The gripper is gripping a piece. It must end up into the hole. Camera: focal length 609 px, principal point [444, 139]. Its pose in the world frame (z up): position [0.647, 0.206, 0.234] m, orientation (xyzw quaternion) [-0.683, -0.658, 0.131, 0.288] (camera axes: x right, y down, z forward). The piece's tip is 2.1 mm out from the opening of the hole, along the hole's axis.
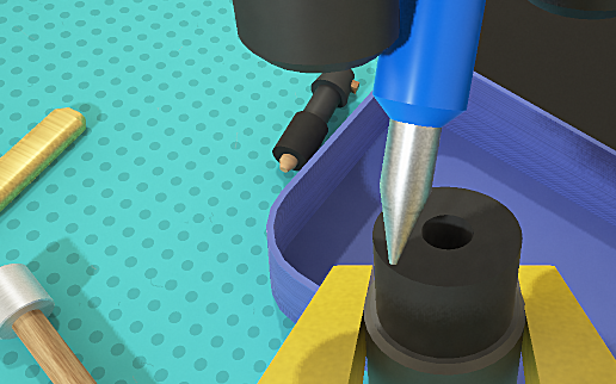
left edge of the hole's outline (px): [421, 231]
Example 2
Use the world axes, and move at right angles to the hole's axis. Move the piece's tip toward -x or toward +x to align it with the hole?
-x
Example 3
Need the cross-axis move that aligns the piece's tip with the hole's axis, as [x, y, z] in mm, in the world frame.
[-6.1, 6.6, -1.8]
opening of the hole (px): [447, 231]
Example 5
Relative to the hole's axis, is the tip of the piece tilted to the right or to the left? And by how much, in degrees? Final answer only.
9° left
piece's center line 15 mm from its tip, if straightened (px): [389, 134]
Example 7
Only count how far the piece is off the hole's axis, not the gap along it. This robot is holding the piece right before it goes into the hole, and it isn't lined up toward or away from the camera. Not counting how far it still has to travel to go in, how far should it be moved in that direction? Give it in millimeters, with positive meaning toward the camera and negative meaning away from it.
-7.2 mm
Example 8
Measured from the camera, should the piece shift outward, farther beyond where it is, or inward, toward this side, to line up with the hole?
Outward
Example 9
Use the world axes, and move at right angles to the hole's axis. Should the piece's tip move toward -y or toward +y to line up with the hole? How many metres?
0.0066 m +y
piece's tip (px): [393, 263]
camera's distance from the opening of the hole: 6.9 cm
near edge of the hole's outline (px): [448, 249]
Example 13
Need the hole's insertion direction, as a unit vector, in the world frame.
[0.39, 0.12, -0.91]
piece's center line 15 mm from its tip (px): [417, 114]
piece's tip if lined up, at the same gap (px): [448, 216]
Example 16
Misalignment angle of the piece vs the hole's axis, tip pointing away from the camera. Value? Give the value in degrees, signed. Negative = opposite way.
-25
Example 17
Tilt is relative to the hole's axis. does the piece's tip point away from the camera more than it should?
no
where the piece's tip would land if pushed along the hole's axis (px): [393, 278]
